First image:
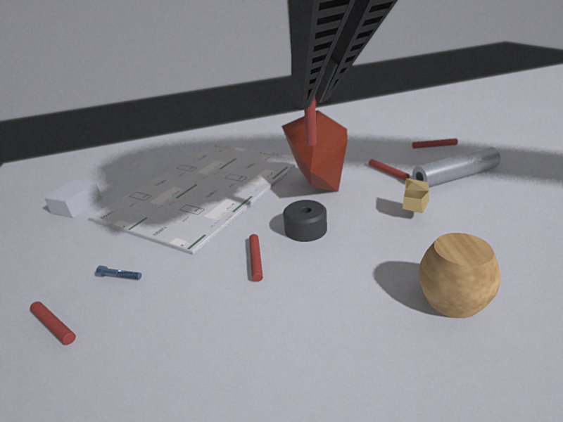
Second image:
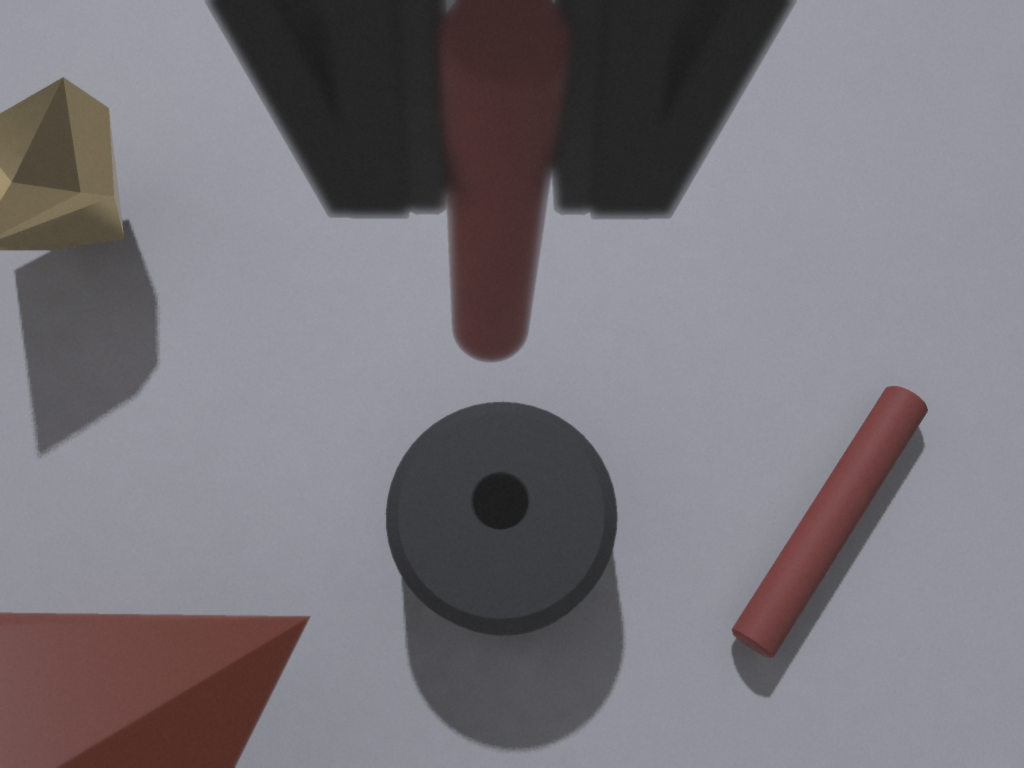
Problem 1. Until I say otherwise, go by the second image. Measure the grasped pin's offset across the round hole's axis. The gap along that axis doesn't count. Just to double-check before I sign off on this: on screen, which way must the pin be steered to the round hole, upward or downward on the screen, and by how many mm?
Downward, 8 mm

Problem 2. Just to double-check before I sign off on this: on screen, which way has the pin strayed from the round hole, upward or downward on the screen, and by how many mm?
Upward, 8 mm

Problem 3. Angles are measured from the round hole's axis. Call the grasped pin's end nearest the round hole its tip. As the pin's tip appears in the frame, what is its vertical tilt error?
Tip tilted down

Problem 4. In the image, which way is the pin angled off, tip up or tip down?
Tip down

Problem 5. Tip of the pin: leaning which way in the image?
Left

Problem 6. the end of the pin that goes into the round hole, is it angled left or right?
left

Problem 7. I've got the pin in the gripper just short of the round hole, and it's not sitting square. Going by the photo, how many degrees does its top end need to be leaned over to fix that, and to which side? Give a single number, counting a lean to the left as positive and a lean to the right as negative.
3°
